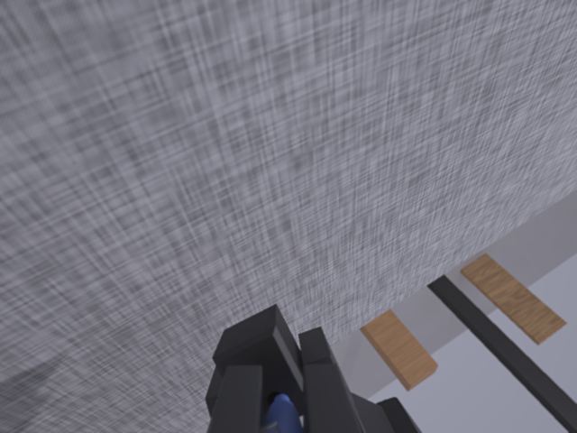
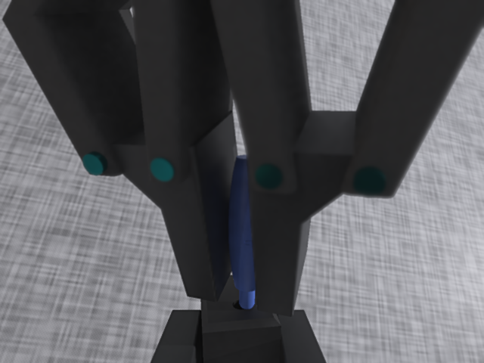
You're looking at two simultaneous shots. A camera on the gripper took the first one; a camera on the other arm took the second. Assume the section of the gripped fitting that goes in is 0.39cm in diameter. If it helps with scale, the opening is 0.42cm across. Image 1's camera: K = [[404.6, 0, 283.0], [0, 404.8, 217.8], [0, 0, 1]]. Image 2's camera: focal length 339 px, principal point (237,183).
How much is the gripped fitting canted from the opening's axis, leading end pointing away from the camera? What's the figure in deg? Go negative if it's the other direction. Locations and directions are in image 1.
+1
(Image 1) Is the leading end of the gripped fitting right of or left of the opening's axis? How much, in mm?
right, 1.6 mm
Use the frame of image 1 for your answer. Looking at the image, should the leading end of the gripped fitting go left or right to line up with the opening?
left
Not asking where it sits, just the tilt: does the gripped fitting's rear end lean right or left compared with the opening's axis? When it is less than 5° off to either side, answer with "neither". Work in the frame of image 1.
neither
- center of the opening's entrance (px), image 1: (275,399)
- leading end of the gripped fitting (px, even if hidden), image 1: (281,400)
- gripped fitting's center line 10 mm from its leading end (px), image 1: (282,420)
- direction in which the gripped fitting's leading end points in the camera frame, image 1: [-0.02, -0.03, 1.00]
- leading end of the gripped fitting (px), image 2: (246,305)
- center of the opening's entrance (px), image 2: (240,304)
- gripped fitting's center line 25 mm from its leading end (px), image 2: (248,211)
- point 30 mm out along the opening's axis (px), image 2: (240,190)
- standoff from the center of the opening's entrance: 0.2 mm
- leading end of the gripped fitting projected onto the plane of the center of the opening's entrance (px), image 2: (246,306)
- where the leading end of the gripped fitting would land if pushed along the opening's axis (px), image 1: (281,400)
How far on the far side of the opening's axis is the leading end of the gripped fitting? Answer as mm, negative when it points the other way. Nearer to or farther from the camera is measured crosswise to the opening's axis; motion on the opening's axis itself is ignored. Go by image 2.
-0.6
